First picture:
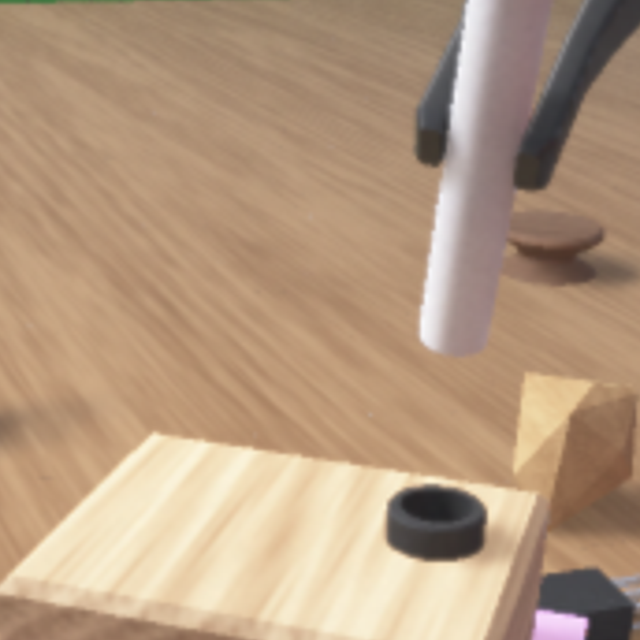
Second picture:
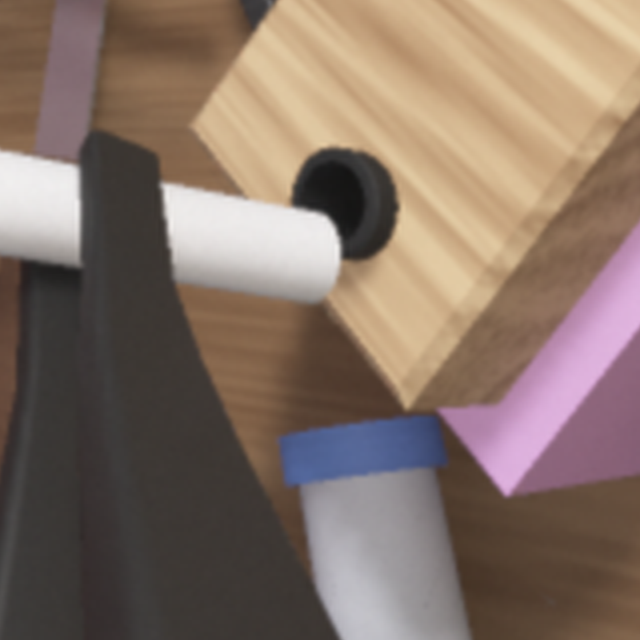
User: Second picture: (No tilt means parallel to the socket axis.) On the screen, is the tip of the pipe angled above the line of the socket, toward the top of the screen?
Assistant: No

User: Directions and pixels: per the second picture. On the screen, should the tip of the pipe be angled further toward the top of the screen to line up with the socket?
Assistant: Yes

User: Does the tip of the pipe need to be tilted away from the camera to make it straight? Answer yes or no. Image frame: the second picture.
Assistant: yes

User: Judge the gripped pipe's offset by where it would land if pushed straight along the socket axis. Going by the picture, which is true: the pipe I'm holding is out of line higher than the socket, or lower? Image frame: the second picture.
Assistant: lower

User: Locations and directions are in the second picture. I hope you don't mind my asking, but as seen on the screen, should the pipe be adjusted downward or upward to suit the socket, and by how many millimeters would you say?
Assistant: Upward, 5.9 mm

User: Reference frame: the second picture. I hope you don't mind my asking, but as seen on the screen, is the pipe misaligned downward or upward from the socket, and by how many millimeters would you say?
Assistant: Downward, 5.9 mm

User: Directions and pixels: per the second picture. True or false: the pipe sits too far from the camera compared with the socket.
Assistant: False
